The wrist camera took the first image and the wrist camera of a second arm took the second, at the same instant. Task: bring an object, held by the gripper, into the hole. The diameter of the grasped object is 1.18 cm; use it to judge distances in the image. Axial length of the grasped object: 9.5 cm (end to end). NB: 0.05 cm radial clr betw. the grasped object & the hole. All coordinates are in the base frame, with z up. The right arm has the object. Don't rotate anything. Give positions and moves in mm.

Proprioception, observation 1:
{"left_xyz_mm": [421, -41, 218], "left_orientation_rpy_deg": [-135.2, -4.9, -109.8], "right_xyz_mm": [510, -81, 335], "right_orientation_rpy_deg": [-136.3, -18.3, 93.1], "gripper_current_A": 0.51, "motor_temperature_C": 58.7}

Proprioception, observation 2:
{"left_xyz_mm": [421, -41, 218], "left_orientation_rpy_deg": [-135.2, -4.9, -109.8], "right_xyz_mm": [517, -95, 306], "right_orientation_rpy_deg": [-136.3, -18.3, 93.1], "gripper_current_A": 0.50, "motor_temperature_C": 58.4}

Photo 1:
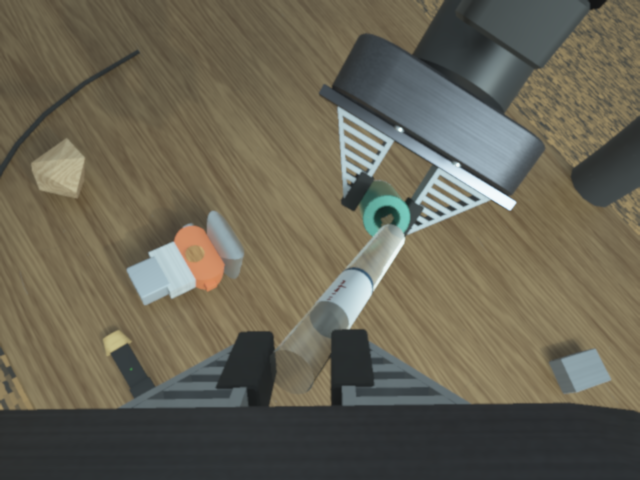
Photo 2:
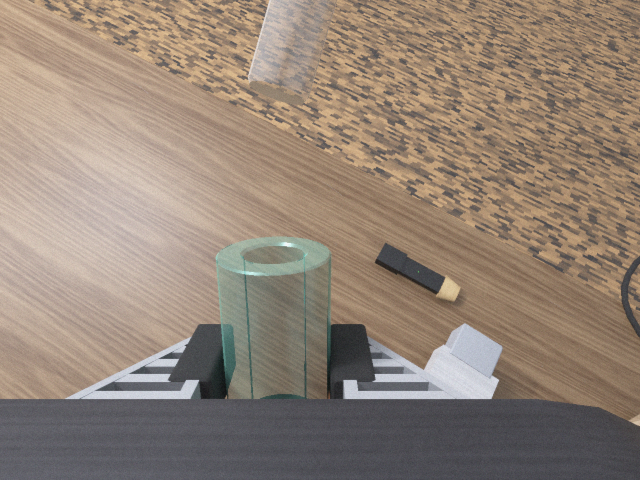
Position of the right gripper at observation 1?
[510, -81, 335]
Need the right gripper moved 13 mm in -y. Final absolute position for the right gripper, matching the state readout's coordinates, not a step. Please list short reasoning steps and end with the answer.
Now at [517, -95, 306]
Move by [0, -13, 0]
x: 517 + 0 = 517
y: -95 - 13 = -108
z: 306 + 0 = 306
Answer: [517, -108, 306]
